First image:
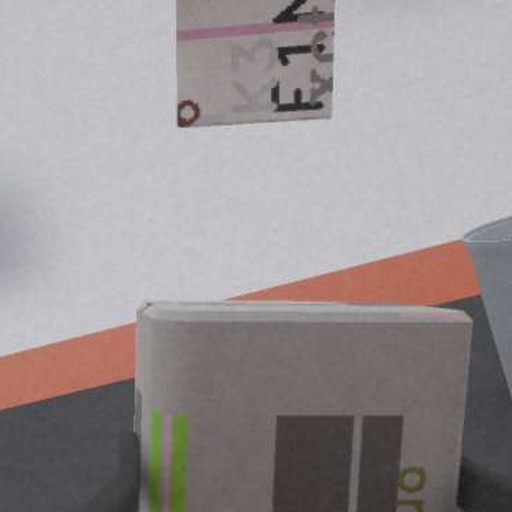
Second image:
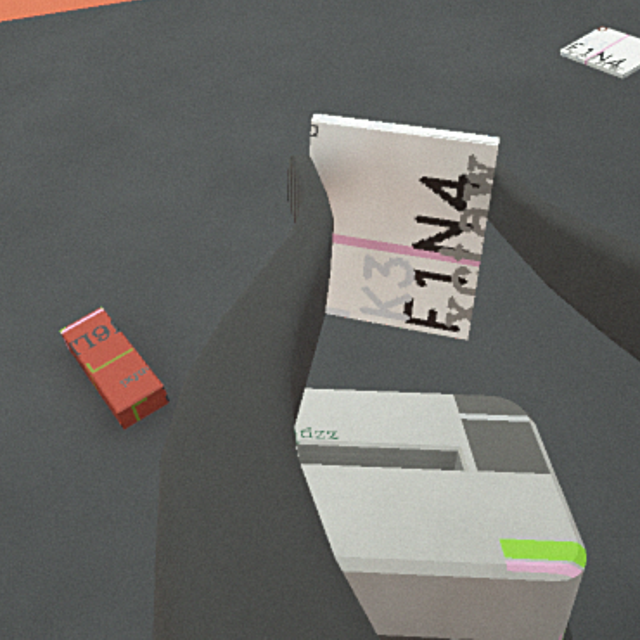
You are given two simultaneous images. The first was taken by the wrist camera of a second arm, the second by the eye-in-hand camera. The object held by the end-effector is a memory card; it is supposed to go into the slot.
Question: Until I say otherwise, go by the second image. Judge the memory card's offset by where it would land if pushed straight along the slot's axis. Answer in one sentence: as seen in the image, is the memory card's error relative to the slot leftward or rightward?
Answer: Its error is leftward.
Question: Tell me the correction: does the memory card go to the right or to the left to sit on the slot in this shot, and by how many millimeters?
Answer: To the right, 2.6 millimeters
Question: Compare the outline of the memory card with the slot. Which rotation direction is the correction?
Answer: Counterclockwise
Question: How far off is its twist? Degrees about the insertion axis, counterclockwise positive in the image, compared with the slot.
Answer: -16
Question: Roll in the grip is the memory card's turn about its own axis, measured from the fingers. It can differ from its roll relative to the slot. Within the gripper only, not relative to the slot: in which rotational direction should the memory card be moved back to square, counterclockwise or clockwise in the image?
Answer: Counterclockwise
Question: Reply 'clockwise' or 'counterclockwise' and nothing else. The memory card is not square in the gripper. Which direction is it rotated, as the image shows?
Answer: clockwise
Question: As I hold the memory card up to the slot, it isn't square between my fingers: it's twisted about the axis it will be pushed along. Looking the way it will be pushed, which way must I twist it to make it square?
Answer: Counterclockwise
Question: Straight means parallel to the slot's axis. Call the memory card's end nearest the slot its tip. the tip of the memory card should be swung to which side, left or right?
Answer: left
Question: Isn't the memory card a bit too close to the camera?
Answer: Yes
